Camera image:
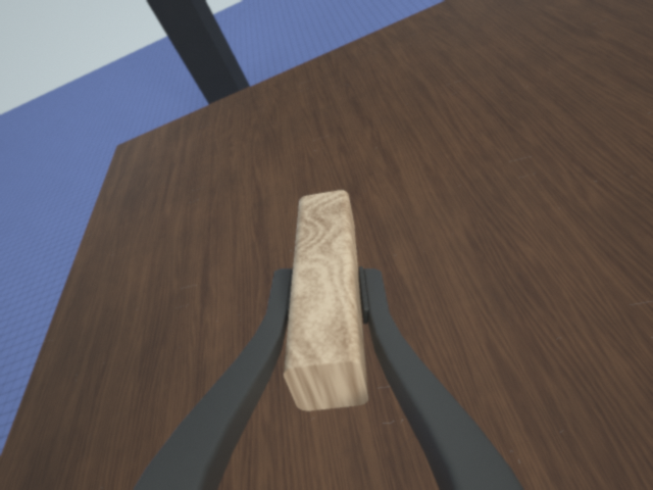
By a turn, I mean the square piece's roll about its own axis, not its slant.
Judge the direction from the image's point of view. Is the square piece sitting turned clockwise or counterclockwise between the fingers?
counterclockwise
